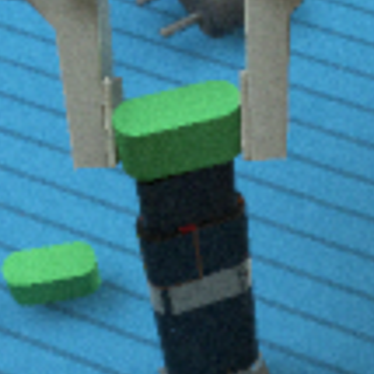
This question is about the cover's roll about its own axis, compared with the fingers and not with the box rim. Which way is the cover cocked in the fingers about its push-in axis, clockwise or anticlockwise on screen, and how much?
anticlockwise, 15°

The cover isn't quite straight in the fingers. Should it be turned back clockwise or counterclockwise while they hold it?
It should be turned back clockwise, 15 degrees.

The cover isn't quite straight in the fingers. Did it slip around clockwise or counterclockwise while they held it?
It slipped around counterclockwise, 15 degrees.

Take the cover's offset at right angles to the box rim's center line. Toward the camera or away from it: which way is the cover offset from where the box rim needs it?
Toward

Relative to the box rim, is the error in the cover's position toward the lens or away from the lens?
Toward the lens

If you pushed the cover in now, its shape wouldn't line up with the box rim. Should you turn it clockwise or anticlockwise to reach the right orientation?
Turn it anticlockwise.
